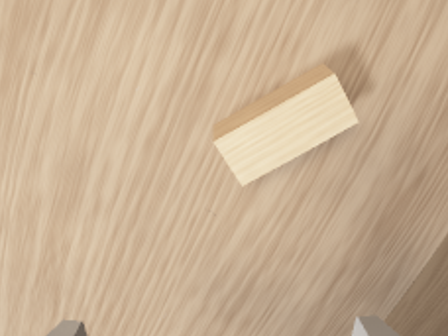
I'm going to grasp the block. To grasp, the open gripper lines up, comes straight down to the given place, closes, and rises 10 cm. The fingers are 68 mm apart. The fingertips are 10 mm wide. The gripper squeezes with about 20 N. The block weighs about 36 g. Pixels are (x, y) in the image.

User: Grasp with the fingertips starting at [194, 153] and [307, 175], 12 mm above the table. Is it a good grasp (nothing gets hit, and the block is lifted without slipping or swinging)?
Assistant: No
